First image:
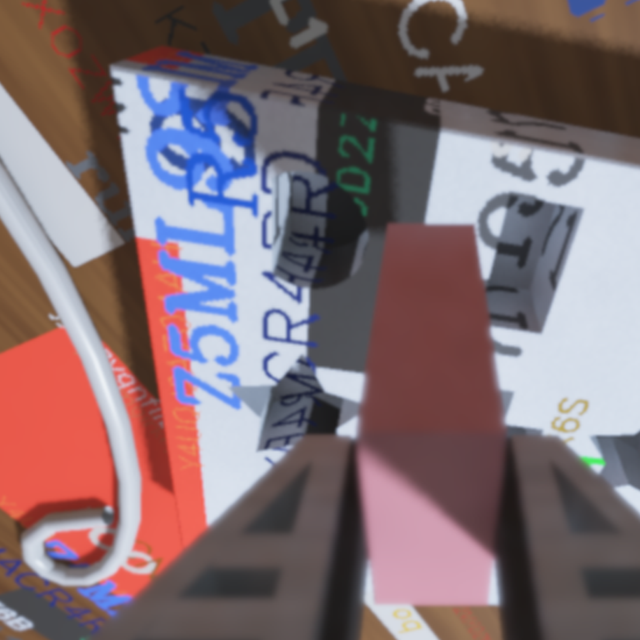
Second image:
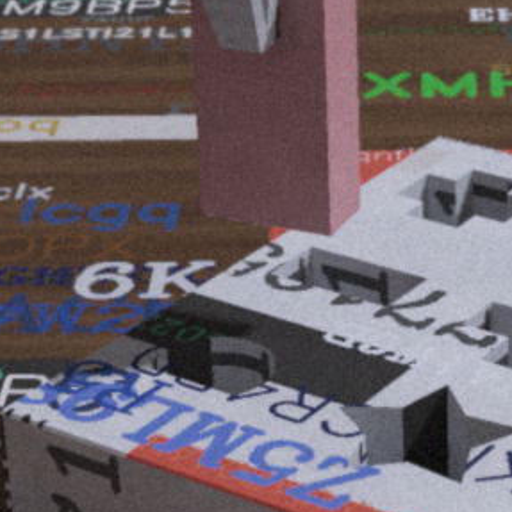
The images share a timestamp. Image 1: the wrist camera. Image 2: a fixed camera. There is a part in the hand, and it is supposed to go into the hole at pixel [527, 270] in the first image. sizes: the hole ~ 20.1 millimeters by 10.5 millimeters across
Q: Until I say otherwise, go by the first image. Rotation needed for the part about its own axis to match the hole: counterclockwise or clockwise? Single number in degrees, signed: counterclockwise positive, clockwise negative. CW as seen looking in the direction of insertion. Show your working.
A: Across its leading end, its midline runs from (391, 301) to (471, 301)
Matched to the hole, that would run from (391, 295) to (470, 307)
So it's rolled about 10° counterclockwise
Final answer: -10
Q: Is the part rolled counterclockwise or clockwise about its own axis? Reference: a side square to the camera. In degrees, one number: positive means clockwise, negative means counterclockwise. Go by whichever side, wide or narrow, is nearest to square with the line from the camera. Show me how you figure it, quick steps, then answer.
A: Across its leading end, its midline runs from (391, 301) to (471, 301)
Square to the camera, that would run from (391, 301) to (471, 301)
So it's rolled about 0°
Final answer: 0
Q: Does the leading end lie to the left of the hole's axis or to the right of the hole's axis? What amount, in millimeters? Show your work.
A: Leading end at (431, 301), hole at (527, 270)
Gap along the axis ≈ 15.5 mm
Pushed straight in, it lands at (431, 248)
Its miss has a component of 91.5 px left
Scale that way ≈ 7.07 px/mm
Offset = 91.5 / 7.07 = 12.9 mm
Final answer: 12.9 mm left
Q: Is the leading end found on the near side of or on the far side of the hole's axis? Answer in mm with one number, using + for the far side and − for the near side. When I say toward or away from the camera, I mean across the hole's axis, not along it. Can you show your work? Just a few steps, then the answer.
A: The first image: leading end at (431, 301), hole at (527, 270)
The second image: leading end at (281, 211), hole at (348, 276)
Let g be the gap along the axis, d the offset away from the first image's camera, and s the offset to the right in the first image
s ≈ -12.9 mm
In the first image it looks -0.1 mm out along the axis: 0.45 g + 0.88 d + 0.15 s = -0.1
In the second image it looks 8.9 mm out along the axis: 0.9 g - 0.11 d + 0.43 s = 8.9
Solving: g = 15.3 mm, d = -5.8 mm
Final answer: -5.8
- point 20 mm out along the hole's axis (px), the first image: (549, 345)
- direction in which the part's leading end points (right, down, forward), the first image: [0.00, -0.63, 0.78]
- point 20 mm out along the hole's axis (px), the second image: (345, 146)
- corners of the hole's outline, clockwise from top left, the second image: (269, 273), (312, 246), (428, 278), (387, 307)
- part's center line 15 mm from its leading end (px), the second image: (277, 108)
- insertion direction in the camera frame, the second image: [0.01, 0.90, 0.43]
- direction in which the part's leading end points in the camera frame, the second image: [0.01, 0.90, 0.43]
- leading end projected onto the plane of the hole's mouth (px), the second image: (285, 313)
